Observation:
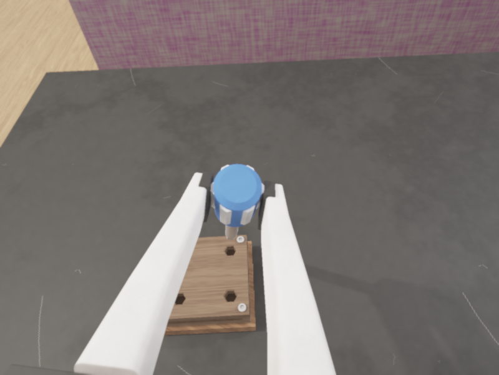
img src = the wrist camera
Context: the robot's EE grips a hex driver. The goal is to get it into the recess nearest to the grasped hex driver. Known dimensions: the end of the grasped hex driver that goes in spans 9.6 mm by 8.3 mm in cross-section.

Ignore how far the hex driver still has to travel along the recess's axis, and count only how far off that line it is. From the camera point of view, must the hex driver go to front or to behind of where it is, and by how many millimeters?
To behind, 2 mm
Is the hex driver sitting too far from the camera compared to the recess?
No
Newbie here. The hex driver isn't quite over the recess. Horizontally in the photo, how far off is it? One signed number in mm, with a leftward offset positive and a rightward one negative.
-3 mm
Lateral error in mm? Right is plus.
3 mm
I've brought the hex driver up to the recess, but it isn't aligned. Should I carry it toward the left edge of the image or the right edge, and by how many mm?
The left edge, 3 mm
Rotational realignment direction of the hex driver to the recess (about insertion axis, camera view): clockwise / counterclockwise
counterclockwise
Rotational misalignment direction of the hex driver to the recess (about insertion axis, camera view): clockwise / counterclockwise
clockwise
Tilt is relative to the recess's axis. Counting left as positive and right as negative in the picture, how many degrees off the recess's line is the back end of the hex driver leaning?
-4°
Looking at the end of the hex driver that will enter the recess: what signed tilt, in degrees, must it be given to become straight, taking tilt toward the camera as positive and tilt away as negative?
20°
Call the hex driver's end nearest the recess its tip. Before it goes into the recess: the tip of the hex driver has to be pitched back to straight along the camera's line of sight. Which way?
Toward the lens
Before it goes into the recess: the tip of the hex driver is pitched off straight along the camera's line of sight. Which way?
Away from the lens
